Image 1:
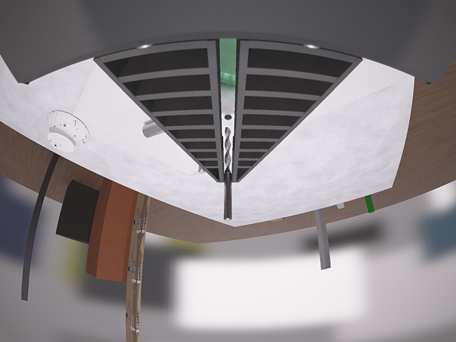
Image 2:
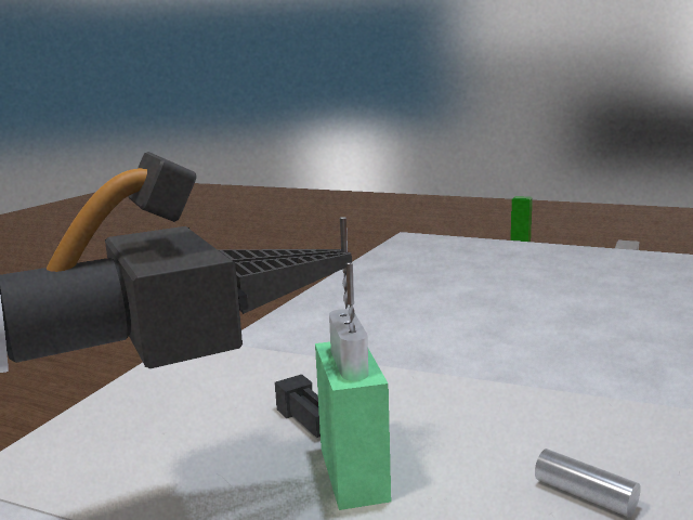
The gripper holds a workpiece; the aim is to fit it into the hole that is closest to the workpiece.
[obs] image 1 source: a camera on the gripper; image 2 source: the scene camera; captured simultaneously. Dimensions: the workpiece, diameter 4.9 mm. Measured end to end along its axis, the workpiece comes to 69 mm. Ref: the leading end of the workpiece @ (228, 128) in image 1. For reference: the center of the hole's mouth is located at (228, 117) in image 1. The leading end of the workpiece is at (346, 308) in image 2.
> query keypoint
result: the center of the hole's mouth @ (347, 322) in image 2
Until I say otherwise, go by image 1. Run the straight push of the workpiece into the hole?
Yes. It's lined up and straight, so slide it straight in.
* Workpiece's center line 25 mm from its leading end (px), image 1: (228, 156)
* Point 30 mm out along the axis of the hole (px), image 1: (228, 148)
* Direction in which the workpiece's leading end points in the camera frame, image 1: [0.00, -0.87, 0.49]
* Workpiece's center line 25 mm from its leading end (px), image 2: (345, 276)
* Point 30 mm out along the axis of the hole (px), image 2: (346, 285)
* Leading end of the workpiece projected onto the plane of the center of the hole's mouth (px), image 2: (347, 323)
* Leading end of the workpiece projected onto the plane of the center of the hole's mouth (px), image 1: (227, 117)
